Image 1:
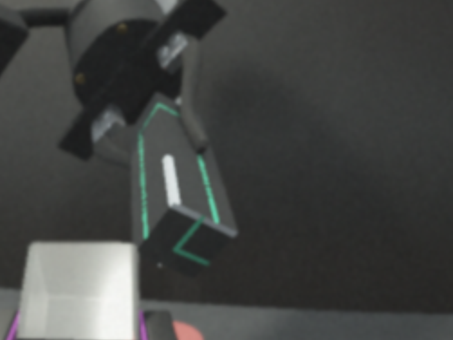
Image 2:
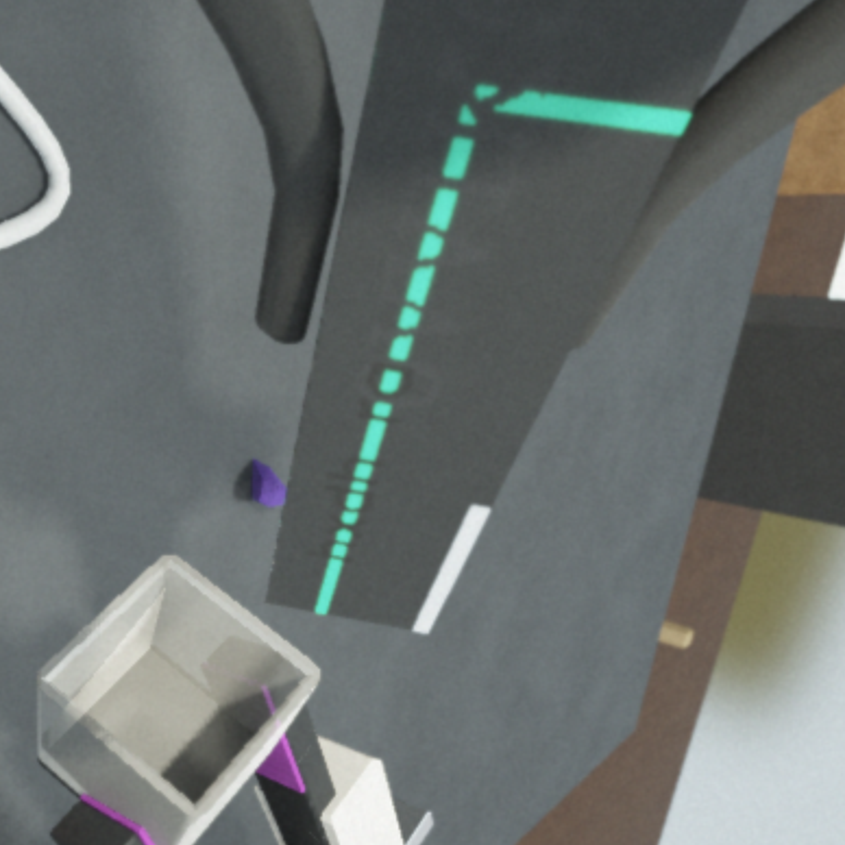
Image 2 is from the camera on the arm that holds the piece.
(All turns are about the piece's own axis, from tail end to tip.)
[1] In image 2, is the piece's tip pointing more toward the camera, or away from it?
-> away
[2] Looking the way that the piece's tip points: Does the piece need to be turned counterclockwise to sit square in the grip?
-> yes
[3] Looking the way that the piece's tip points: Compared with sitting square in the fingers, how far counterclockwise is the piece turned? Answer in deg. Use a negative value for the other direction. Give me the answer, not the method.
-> -10.6
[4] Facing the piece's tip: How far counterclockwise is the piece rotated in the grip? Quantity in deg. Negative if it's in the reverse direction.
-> 10.6
